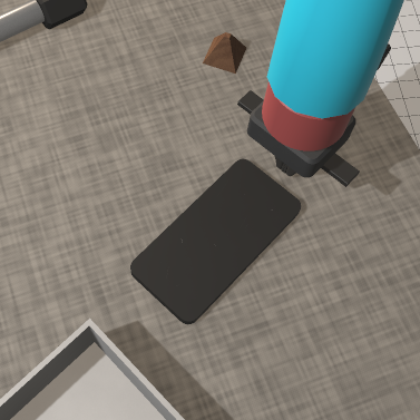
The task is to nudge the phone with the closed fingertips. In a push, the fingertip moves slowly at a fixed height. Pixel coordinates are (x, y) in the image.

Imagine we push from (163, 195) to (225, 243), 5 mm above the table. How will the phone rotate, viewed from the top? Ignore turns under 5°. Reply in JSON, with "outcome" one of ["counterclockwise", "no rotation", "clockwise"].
{"outcome": "no rotation"}
